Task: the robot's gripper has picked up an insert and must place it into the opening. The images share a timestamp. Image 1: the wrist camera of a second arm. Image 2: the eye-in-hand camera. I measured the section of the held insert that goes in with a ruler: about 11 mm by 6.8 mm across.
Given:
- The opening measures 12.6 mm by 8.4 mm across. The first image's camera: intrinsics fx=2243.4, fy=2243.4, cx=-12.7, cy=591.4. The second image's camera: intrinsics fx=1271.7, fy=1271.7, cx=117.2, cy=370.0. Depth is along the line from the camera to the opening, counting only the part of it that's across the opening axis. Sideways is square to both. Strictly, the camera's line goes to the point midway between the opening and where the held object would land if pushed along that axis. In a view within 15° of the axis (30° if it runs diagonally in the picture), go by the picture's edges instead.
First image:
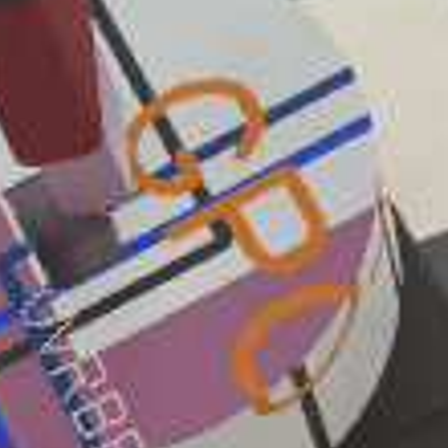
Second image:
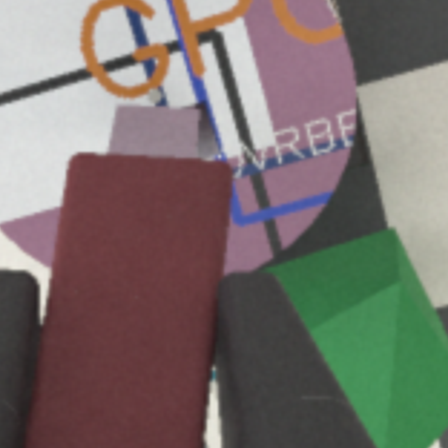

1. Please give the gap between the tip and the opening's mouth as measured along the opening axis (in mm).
6.9

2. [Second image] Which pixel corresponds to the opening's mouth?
[169, 141]

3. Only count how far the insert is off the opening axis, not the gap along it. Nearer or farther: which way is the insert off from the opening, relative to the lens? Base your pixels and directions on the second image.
Nearer

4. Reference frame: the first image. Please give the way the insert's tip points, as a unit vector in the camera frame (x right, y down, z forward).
[0.28, 0.35, 0.89]

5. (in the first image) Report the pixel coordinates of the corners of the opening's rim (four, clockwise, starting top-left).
[2, 193], [76, 154], [128, 252], [53, 292]

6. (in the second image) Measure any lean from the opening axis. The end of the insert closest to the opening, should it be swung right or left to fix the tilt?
It should be swung left.

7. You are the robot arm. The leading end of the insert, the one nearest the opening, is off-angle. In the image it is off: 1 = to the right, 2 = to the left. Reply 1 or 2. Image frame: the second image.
1

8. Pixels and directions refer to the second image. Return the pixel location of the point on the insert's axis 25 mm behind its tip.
[145, 217]

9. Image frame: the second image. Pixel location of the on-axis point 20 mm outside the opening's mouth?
[172, 206]

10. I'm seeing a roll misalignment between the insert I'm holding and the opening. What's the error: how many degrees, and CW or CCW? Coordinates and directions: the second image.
19° CW

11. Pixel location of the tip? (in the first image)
[95, 163]

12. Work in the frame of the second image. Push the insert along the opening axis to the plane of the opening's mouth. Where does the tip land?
[156, 108]

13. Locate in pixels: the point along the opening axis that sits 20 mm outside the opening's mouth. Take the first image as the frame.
[15, 126]

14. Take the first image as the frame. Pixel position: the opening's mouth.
[64, 222]

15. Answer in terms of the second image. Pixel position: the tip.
[157, 128]

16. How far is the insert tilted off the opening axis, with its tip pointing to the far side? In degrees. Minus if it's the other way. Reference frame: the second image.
-1

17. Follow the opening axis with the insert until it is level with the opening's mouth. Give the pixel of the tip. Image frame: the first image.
[110, 195]
